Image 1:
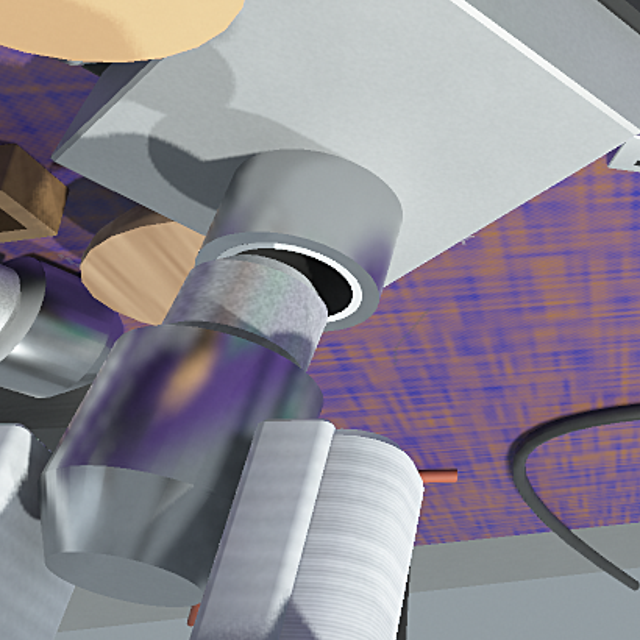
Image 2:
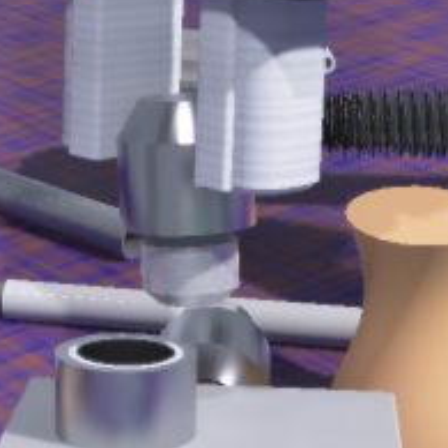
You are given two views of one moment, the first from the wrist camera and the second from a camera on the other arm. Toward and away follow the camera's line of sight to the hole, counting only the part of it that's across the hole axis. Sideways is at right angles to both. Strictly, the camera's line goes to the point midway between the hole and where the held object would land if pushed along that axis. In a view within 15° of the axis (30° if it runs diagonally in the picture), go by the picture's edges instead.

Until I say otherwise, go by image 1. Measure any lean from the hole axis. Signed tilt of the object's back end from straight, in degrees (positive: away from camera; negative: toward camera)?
+2.2°
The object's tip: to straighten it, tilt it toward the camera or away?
Away, by 2.2°.
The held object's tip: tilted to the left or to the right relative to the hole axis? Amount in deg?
right, 3.6°
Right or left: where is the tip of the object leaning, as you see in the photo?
right
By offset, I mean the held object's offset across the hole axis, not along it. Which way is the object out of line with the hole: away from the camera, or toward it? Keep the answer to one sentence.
It is out of line toward the camera.
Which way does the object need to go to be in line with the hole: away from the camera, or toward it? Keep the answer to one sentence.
It needs to go away from the camera.
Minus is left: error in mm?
-3 mm
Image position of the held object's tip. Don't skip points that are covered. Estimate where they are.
x=266, y=282
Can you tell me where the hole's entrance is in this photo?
x=288, y=284
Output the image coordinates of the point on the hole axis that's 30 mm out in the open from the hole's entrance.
x=214, y=487
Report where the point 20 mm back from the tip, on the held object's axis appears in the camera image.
x=198, y=425
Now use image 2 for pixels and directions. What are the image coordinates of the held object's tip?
x=191, y=299
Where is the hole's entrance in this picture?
x=125, y=352
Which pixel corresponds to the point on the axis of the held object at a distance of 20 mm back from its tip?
x=186, y=192
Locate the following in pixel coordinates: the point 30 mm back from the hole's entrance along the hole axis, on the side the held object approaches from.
x=127, y=189
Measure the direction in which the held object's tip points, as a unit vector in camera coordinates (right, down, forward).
[0.05, 0.99, 0.12]
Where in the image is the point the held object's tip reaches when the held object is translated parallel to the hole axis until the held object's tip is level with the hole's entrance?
x=190, y=343
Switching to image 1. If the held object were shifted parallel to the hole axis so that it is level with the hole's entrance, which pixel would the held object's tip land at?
x=286, y=231
